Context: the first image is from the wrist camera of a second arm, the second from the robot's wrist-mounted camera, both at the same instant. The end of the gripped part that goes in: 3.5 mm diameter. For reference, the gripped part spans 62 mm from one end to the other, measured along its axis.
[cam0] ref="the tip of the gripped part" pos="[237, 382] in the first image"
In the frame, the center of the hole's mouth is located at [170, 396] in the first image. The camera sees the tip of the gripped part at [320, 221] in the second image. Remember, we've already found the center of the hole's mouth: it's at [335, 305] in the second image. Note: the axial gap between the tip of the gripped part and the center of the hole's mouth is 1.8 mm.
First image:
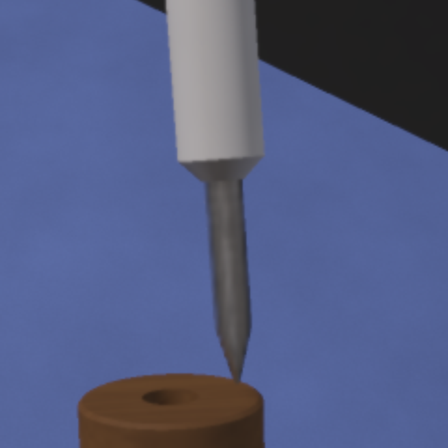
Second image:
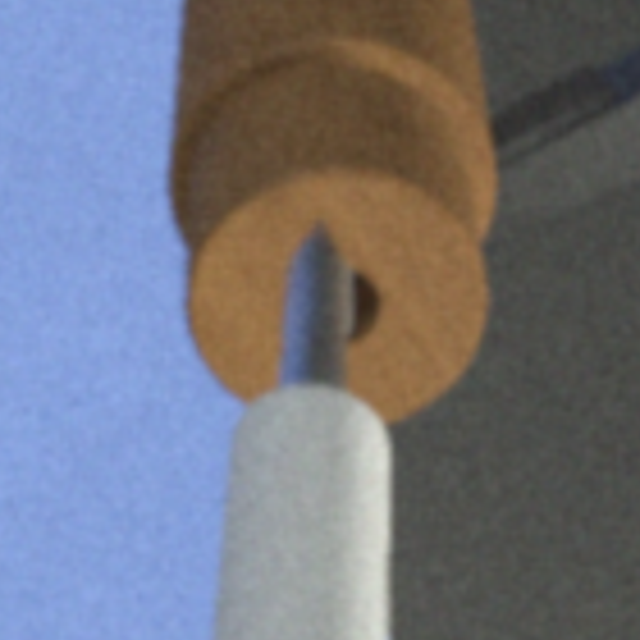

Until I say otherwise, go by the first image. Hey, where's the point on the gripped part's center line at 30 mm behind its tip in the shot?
[213, 49]
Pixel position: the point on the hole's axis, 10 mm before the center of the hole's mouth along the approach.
[167, 291]
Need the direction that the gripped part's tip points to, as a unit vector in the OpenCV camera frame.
[0.07, 0.99, 0.10]
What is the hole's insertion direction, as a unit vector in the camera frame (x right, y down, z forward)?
[0.03, 0.99, 0.17]
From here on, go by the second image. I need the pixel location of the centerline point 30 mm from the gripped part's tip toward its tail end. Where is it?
[302, 580]
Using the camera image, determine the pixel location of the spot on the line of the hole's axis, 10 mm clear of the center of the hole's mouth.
[338, 401]
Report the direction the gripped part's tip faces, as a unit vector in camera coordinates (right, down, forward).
[0.06, -0.44, 0.90]
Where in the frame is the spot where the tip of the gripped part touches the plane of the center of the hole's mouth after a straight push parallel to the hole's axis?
[320, 206]
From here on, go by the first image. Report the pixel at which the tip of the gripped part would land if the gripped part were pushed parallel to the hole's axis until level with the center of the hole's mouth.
[237, 401]
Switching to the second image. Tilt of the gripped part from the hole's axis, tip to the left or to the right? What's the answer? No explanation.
Right
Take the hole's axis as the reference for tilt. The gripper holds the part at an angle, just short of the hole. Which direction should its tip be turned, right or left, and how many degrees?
Left, 2 degrees
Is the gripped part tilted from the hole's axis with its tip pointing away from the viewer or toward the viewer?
Toward
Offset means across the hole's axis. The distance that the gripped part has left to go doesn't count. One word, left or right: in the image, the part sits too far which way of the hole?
left
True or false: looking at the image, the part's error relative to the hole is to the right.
False
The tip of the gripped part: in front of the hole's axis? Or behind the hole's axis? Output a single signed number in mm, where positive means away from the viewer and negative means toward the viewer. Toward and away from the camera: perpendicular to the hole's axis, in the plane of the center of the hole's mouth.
-6.4
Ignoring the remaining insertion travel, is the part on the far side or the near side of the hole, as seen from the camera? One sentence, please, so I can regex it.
It is on the near side.
